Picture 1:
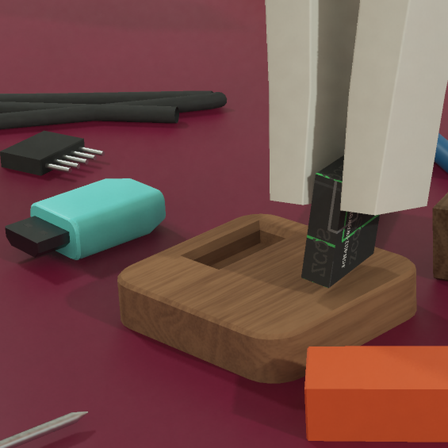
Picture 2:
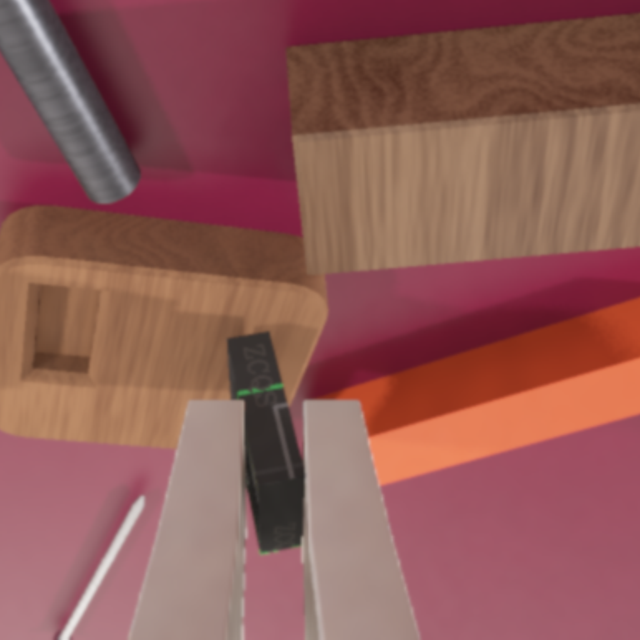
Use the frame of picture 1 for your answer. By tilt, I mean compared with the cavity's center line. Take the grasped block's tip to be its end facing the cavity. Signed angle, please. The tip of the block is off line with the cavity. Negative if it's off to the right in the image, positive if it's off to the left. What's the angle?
9°
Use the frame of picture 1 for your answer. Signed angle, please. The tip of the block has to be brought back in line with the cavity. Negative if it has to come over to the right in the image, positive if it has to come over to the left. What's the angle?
-9°
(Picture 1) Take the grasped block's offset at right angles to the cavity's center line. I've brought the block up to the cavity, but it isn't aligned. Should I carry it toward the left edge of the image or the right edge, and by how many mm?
The left edge, 20.3 mm
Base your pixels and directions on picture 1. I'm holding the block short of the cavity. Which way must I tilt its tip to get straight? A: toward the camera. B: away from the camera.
A
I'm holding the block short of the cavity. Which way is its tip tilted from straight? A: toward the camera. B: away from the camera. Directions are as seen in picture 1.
B
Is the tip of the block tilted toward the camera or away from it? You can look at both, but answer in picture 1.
away
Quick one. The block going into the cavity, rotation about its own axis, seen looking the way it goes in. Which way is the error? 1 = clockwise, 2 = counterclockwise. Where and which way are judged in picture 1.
2
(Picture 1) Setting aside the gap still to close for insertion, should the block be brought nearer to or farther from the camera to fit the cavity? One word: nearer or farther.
farther
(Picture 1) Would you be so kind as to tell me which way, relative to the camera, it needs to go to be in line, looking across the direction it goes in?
Away from the camera
